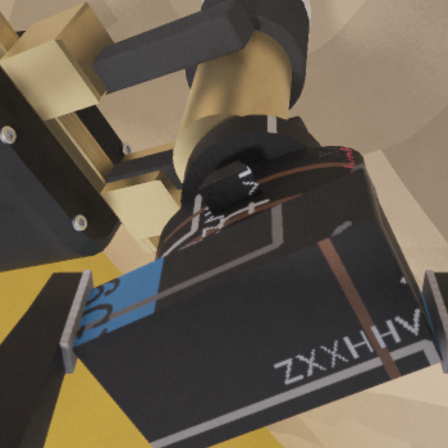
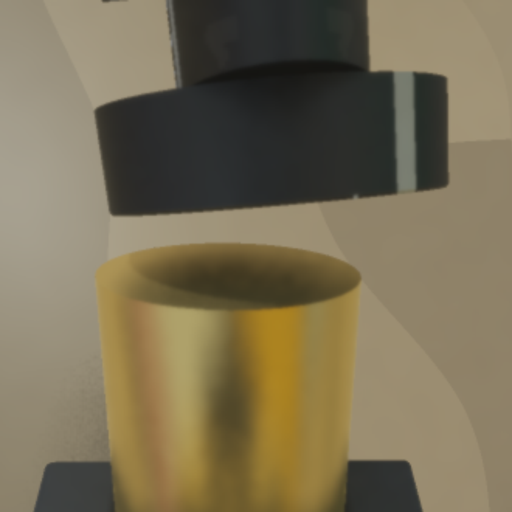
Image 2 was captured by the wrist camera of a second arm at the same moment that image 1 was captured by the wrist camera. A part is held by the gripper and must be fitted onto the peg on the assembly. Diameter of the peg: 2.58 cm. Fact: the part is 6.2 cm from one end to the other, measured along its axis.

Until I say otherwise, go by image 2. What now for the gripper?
Swing the part's tail end 6° right and 8° toward the camera, pivoting on its leading end. Move the part 5 mm left and 6 mm toward the camera. Then slide it straight on.
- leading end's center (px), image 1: [258, 185]
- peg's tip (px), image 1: [227, 162]
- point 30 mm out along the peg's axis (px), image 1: [211, 244]
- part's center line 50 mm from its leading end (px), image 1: [258, 312]
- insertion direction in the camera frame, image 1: [0.08, -0.70, 0.71]
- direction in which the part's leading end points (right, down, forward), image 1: [0.00, -0.59, 0.81]
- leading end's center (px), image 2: [278, 200]
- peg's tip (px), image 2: [229, 271]
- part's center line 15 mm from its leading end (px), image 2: [265, 36]
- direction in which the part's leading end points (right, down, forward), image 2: [0.08, 0.94, 0.33]
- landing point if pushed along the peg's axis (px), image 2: [277, 257]
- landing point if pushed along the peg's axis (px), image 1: [260, 170]
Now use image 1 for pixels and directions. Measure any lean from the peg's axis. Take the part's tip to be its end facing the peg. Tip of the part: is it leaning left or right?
Left.
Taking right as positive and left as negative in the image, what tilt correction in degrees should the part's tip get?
3°
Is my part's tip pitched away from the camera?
Yes.
